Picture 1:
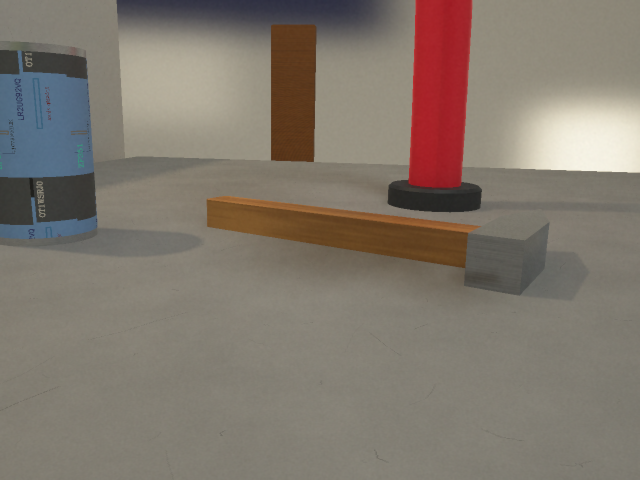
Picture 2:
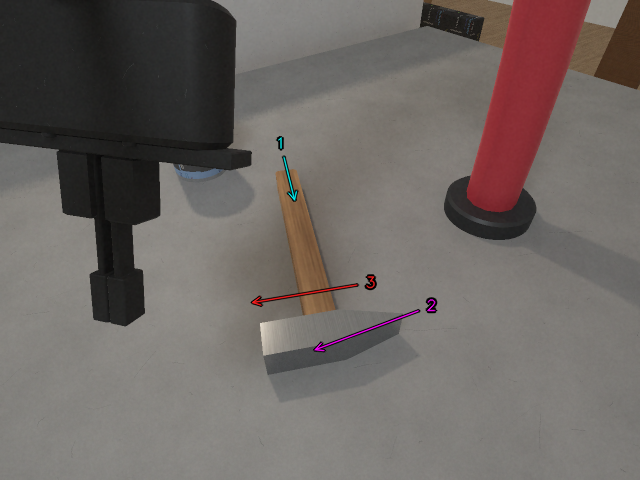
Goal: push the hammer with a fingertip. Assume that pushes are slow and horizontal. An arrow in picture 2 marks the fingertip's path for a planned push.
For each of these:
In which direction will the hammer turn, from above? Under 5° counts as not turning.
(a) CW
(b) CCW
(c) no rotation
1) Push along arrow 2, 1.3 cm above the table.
a
